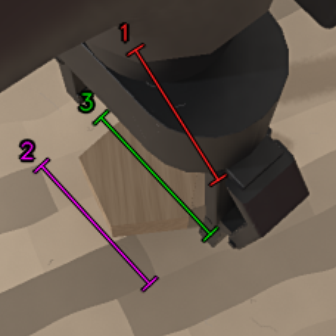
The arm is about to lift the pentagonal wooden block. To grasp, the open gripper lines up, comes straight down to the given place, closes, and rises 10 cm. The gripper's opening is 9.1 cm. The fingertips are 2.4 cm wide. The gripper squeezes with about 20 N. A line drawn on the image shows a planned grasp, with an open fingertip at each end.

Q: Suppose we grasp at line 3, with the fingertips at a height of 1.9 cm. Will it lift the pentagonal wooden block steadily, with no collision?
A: Yes.
